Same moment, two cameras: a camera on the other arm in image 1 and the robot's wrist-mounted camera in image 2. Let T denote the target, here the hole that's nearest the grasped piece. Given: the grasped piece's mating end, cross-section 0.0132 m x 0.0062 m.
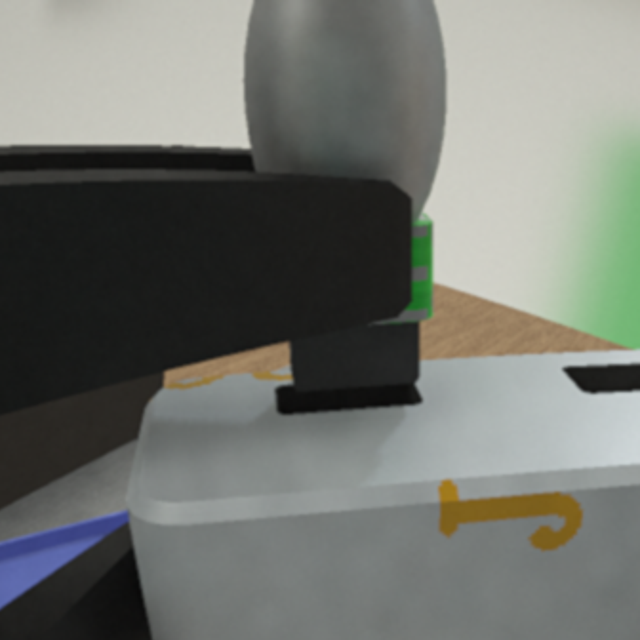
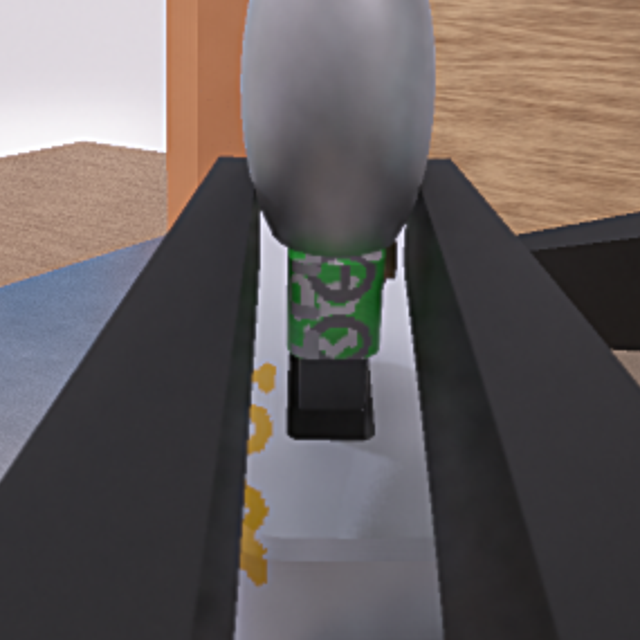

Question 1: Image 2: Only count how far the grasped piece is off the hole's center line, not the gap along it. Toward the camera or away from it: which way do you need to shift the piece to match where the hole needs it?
Toward

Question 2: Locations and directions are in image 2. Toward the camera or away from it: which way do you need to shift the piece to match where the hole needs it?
Toward
